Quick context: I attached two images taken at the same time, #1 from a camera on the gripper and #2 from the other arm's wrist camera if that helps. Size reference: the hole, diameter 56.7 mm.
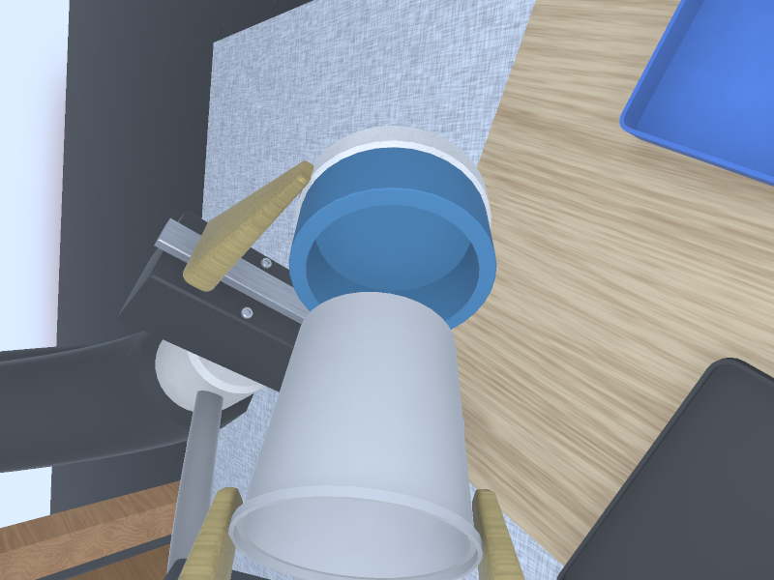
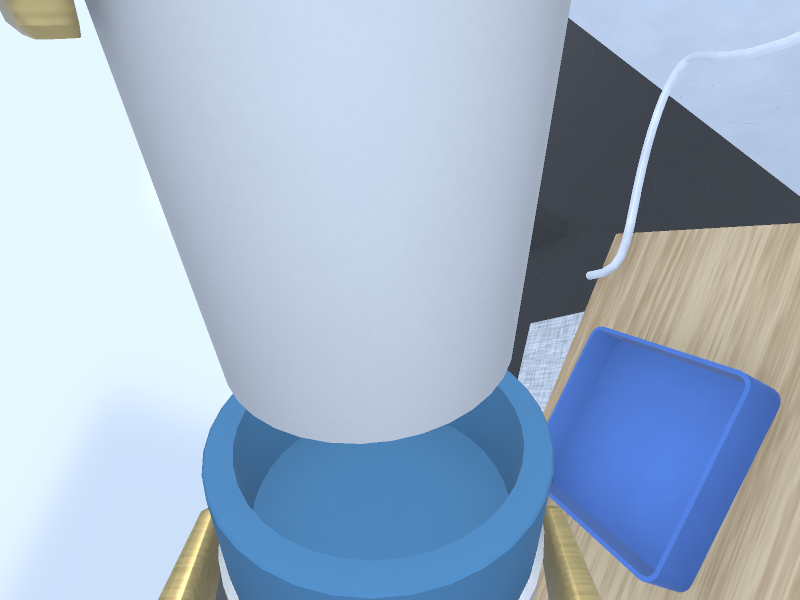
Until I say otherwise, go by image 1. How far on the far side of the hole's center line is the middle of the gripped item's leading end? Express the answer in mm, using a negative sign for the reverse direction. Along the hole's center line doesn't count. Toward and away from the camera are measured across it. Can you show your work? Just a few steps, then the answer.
Image 1: leading end at (376, 347), hole at (392, 276)
Image 2: leading end at (368, 332), hole at (379, 426)
Let g be the gap along the axis, d the offset away from image 1's camera, and s the offset to the right in image 1
s ≈ -4.2 mm
In image 1 it looks 21.0 mm out along the axis: 0.68 g + 0.74 d + 0.01 s = 21.0
In image 2 it looks 14.9 mm out along the axis: 0.71 g - 0.57 d + 0.41 s = 14.9
Solving: g = 26.6 mm, d = 4.0 mm
Final answer: +4.0
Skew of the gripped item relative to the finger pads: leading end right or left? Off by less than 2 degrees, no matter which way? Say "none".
right
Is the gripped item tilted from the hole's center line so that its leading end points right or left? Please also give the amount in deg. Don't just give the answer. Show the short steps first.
Leading end at (376, 347)
50 mm back along its center line: (358, 519)
If it were straight, that would be at (369, 519)
The difference has a component of 11.2 px left
At about 4.43 px/mm, that's 11.2 / 4.43 = 2.5 mm
Its tail end leans asin(2.5 / 50) = 3° that way, so its leading end points right
Final answer: right, 3 degrees
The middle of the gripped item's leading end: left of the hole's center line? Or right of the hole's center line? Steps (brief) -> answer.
Leading end at (376, 347), hole at (392, 276)
Gap along the axis ≈ 26.8 mm
Pushed straight in, it lands at (379, 285)
Its miss has a component of 12.8 px left
Scale that way ≈ 3.02 px/mm
Offset = 12.8 / 3.02 = 4.2 mm
Final answer: left
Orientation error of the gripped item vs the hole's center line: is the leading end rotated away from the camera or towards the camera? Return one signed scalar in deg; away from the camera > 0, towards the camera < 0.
-1
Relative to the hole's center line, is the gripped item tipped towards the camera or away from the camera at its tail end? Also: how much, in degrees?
away, 1 degree
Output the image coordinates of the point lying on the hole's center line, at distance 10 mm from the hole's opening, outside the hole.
(391, 298)
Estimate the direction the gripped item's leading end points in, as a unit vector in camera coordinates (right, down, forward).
[0.07, -0.70, 0.71]
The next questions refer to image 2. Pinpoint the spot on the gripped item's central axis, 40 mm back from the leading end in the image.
(345, 70)
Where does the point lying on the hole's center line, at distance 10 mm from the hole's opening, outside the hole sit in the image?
(377, 388)
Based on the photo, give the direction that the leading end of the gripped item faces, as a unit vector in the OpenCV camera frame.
[0.04, 0.83, 0.56]
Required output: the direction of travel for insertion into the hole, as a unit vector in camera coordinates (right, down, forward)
[0.01, 0.85, 0.52]
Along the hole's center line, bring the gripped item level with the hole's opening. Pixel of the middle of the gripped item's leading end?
(374, 448)
